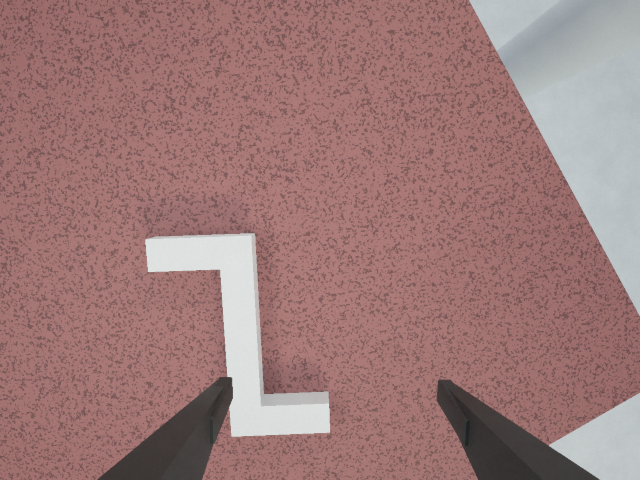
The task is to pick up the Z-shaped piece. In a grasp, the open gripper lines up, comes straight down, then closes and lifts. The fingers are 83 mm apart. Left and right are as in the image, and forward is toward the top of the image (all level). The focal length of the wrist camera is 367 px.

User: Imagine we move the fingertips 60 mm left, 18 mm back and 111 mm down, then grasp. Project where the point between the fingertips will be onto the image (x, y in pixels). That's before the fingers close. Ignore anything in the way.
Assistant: (242, 331)

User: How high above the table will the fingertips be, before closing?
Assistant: 11 mm

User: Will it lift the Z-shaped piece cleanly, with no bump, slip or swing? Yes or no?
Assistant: Yes
